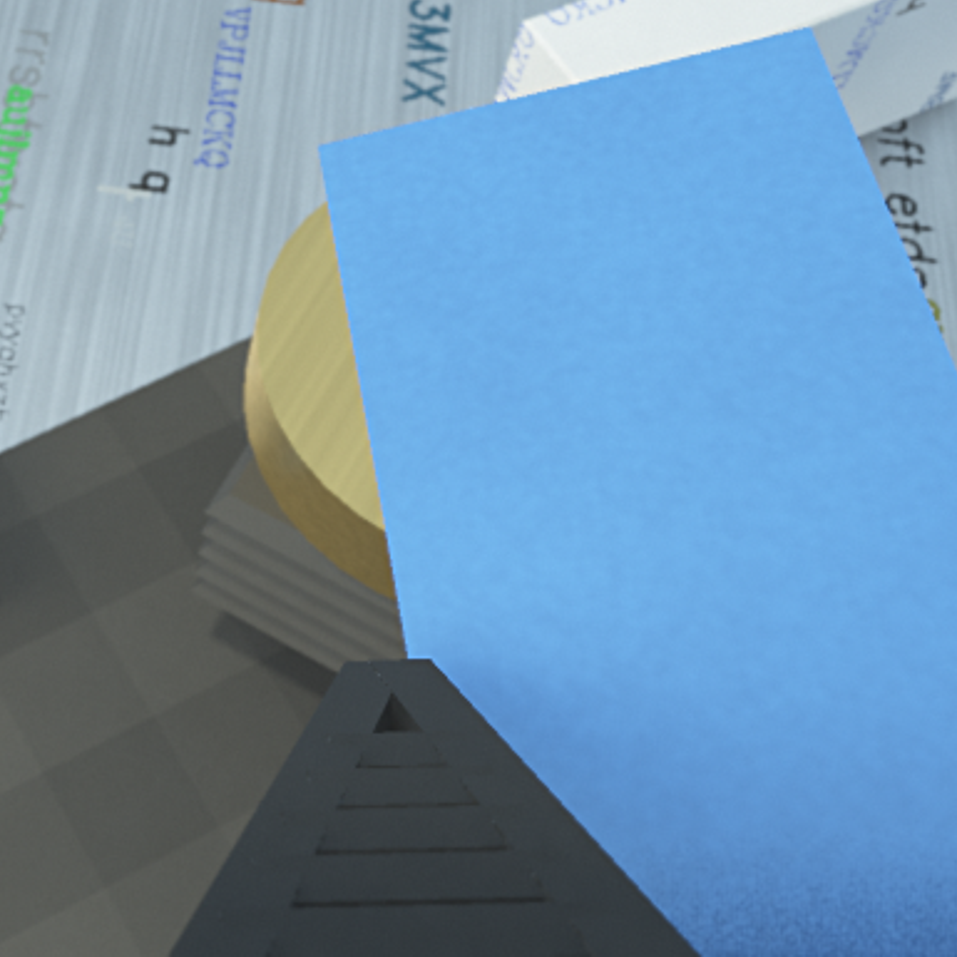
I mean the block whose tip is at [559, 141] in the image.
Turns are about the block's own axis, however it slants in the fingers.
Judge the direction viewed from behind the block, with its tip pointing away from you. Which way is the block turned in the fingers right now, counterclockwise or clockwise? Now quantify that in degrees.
18° counterclockwise
